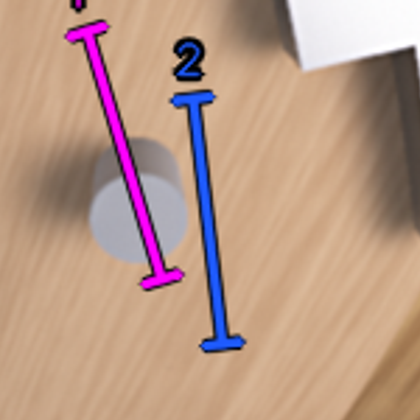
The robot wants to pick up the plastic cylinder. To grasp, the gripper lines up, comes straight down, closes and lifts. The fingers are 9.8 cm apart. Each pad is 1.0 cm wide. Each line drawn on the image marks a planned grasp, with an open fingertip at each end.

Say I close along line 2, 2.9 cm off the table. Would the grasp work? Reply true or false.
false
